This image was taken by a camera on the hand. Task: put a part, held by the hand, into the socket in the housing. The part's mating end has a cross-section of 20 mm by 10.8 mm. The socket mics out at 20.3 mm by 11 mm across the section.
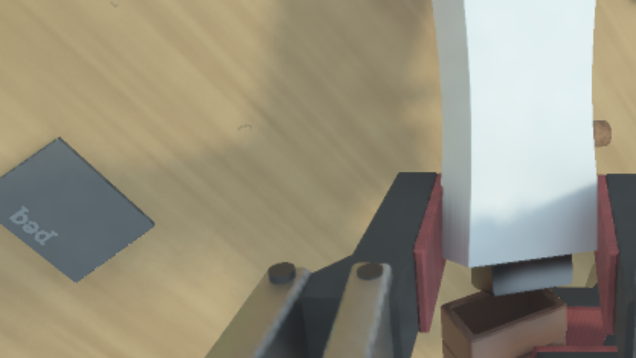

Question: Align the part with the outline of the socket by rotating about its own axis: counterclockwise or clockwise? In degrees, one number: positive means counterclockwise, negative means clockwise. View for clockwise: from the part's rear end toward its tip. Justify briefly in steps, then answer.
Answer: Across its tip, its midline runs from x=483, y=291 to x=558, y=280
Matched to the socket, that would run from x=484, y=291 to x=557, y=279
So it's rolled about 2° clockwise
Answer: 2

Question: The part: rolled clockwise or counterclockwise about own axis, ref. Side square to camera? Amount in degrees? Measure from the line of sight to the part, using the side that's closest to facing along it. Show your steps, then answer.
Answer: Across its tip, its midline runs from x=483, y=291 to x=558, y=280
Square to the camera, that would run from x=479, y=287 to x=565, y=284
So it's rolled about 29° counterclockwise
Answer: Counterclockwise, 29 degrees

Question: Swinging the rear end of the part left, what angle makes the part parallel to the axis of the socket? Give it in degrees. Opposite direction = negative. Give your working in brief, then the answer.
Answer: Tip at x=522, y=285
50 mm back along its center line: x=516, y=61
If it were straight, that would be at x=522, y=71
The difference has a component of 5.7 px left
At about 4.78 px/mm, that's 5.7 / 4.78 = 1.2 mm
Its rear end leans asin(1.2 / 50) = 1° that way, so its tip points right
Answer: -1

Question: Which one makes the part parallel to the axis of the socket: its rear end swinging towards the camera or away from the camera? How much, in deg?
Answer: Towards, 22 degrees

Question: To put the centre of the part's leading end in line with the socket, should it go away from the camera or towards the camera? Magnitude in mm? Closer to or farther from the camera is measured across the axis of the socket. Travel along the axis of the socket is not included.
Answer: Towards, 2.4 mm

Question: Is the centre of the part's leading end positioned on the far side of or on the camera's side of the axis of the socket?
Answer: Far side

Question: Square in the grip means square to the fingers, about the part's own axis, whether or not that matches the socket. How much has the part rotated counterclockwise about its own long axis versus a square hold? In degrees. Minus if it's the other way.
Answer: 31
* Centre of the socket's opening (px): x=503, y=304
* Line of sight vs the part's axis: 78 degrees
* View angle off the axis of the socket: 54 degrees
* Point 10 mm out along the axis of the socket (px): x=503, y=266
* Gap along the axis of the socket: 3.4 mm
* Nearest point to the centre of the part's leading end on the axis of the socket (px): x=503, y=292
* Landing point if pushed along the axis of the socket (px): x=522, y=298
